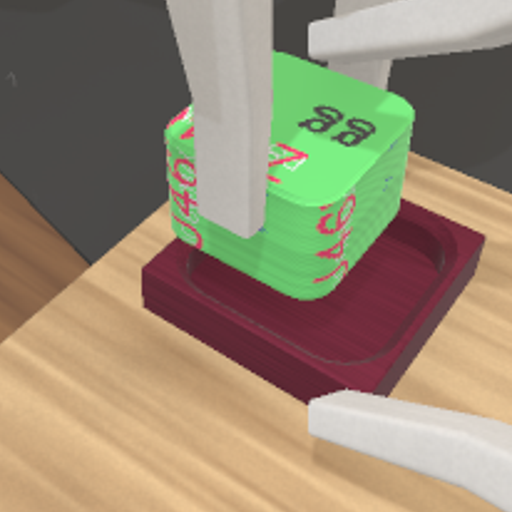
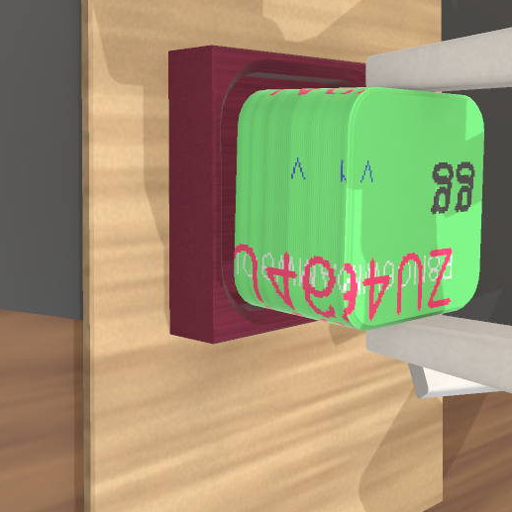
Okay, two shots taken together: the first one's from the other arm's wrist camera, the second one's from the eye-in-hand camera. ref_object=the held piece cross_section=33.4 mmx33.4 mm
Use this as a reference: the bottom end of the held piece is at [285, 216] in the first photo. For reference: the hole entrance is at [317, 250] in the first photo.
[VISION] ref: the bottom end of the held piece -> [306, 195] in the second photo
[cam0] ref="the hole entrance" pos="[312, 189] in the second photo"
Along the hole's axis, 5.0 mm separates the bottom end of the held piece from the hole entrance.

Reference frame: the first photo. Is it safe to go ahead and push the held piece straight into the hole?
No. Tilt the held piece's tail end 2.2° to the right, pivoting on its leading end. Shift the held piece 6.6 mm to the right and 2.8 mm nearer to the camera. Then guide it straight in.
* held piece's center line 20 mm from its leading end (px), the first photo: [289, 131]
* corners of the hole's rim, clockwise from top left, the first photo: [167, 264], [284, 155], [463, 236], [360, 372]
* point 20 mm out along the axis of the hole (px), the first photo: [329, 167]
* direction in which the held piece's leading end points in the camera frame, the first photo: [0.04, 0.75, 0.66]
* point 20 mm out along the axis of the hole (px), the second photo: [408, 193]
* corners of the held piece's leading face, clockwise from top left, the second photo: [238, 93], [369, 102], [364, 281], [233, 302]
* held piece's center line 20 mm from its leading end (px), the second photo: [407, 204]
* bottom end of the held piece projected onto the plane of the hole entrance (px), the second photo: [284, 194]
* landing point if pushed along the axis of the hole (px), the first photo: [283, 235]
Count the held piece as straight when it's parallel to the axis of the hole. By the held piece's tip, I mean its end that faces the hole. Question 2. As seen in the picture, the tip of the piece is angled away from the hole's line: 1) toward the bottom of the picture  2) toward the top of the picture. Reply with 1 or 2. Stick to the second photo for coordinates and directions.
2
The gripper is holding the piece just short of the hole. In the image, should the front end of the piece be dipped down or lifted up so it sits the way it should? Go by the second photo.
down
